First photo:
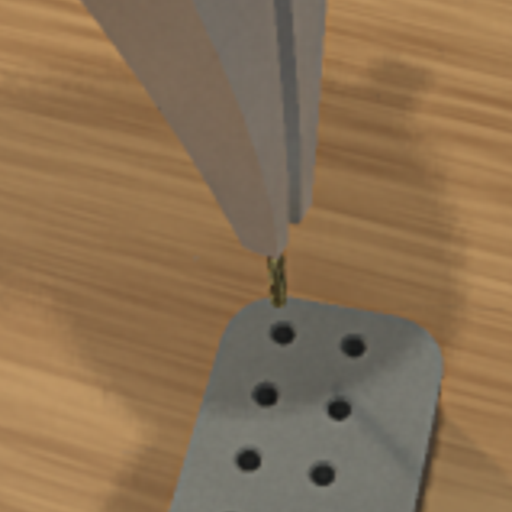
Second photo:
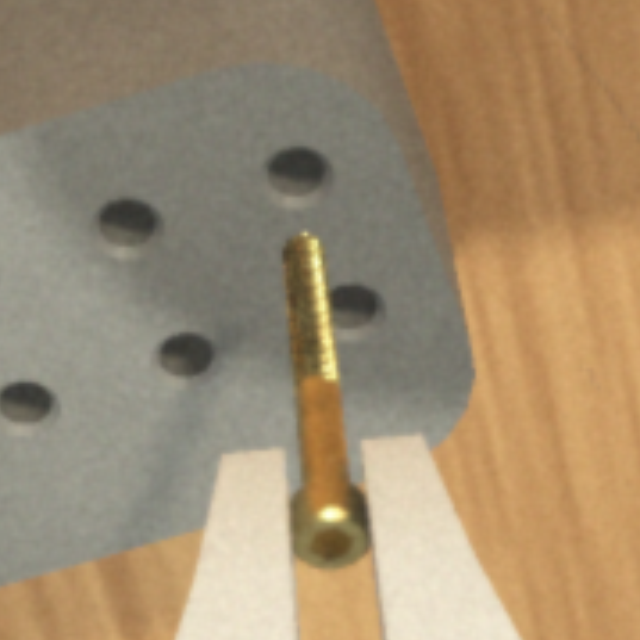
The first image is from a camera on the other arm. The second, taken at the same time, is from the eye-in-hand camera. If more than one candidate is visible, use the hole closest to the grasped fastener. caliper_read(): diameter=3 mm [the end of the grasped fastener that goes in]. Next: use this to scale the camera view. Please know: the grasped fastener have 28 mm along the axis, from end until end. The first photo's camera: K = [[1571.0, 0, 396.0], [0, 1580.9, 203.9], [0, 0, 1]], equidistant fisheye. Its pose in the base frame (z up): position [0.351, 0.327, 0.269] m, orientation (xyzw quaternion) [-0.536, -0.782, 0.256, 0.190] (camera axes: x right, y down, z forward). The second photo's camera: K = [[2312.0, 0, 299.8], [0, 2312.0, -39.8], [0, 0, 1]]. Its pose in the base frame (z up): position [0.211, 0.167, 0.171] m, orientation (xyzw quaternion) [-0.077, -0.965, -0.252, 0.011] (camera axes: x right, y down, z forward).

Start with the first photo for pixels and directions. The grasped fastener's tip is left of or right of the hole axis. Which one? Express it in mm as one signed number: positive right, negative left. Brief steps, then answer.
Tip at x=278, y=301, hole at x=283, y=333
Gap along the axis ≈ 9.6 mm
Pushed straight in, it lands at x=280, y=332
Its miss has a component of 3.3 px left
Scale that way ≈ 5.64 px/mm
Offset = 3.3 / 5.64 = 0.6 mm
Answer: -0.6
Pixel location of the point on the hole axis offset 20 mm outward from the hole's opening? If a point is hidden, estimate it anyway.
x=279, y=268
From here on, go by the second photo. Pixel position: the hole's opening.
x=296, y=178
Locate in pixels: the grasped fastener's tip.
x=303, y=250
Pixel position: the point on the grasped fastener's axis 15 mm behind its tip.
x=317, y=396
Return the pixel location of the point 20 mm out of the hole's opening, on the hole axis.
x=315, y=355
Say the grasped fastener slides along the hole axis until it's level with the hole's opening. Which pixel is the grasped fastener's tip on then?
x=295, y=170
